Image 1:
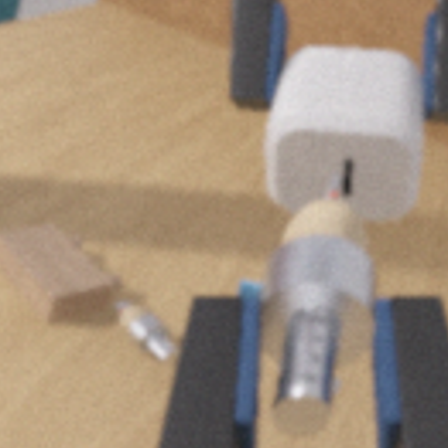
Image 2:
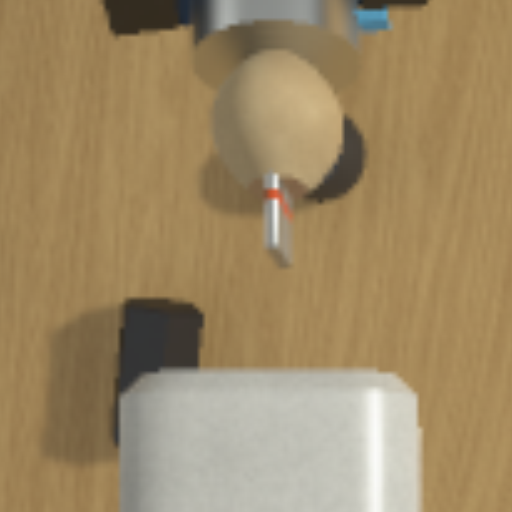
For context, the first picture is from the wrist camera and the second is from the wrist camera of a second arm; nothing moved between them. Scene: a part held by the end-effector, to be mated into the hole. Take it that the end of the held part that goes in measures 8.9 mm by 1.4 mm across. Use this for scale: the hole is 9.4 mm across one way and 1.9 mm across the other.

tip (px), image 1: [331, 192]
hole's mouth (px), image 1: [347, 178]
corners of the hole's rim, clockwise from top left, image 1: [343, 158], [353, 159], [351, 197], [342, 196]
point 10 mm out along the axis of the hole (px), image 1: [343, 211]
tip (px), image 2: [279, 258]
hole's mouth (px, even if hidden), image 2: [257, 383]
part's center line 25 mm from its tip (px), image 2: [276, 35]
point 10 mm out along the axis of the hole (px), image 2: [257, 289]
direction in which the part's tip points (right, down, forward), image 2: [0.00, 0.99, -0.10]
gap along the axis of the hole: 12.0 mm
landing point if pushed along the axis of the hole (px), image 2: [279, 376]
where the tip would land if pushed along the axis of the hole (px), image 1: [337, 152]
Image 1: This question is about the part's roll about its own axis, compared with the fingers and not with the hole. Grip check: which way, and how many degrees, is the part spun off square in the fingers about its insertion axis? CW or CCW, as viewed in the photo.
CW 11°
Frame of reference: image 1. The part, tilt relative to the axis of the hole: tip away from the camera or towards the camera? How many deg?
towards, 2°
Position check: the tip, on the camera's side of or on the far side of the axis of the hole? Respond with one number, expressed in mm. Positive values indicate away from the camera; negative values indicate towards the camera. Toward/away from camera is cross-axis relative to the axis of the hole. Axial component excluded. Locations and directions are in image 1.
-5.7
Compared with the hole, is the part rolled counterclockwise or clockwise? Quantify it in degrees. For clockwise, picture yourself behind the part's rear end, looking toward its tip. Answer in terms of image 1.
clockwise, 11°
